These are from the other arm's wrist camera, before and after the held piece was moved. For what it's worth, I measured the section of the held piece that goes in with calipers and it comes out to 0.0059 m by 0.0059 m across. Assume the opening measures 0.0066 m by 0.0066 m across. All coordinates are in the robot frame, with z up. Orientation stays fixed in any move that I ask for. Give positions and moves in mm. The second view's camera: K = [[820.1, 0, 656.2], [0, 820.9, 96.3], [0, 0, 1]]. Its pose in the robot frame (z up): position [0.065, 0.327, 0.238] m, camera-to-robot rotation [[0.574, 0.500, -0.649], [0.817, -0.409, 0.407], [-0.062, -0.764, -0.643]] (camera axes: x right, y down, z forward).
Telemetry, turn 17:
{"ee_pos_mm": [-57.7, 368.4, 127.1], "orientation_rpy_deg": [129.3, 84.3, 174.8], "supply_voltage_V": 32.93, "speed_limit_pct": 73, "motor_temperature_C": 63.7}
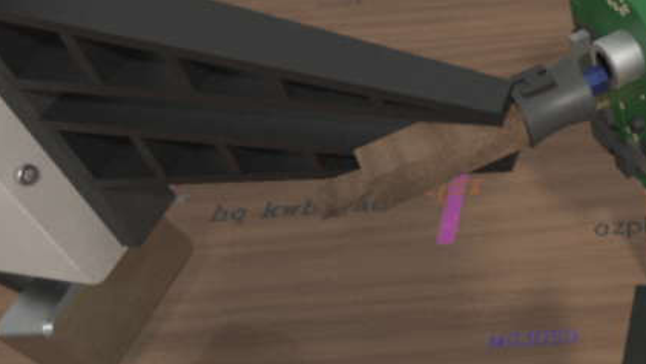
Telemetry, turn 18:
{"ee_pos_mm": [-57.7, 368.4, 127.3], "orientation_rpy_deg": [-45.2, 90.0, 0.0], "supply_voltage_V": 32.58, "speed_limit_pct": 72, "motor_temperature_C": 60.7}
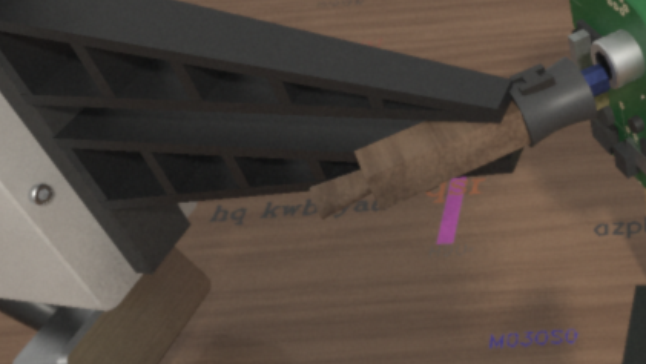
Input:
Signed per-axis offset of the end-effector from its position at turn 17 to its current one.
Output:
[0.0, 0.0, 0.2]

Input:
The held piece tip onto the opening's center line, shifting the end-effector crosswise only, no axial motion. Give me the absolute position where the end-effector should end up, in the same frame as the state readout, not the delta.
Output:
[-58.8, 368.4, 129.3]

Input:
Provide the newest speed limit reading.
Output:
72%

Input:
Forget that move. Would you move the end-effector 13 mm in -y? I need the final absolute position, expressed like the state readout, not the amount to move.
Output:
[-57.7, 355.4, 127.3]
